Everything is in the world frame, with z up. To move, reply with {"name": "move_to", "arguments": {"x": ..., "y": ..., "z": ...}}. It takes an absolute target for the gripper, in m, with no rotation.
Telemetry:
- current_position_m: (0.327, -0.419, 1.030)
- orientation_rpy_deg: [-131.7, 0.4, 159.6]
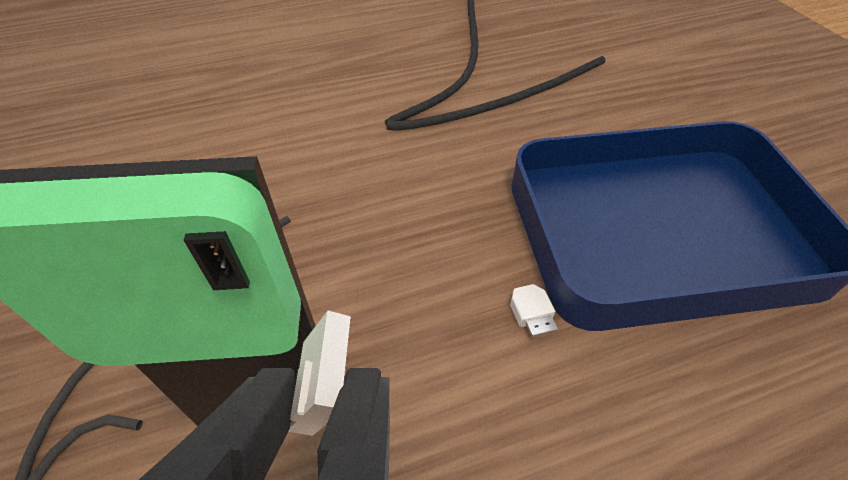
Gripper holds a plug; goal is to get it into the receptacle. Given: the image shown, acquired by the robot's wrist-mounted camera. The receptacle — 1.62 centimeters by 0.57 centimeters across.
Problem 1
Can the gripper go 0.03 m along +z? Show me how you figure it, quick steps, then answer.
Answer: Now at (0.327, -0.419, 1.030)
Move by (0.000, 0.000, 0.030)
x: 0.327 + 0.000 = 0.327
y: -0.419 + 0.000 = -0.419
z: 1.030 + 0.030 = 1.060
So: {"name": "move_to", "arguments": {"x": 0.327, "y": -0.419, "z": 1.060}}
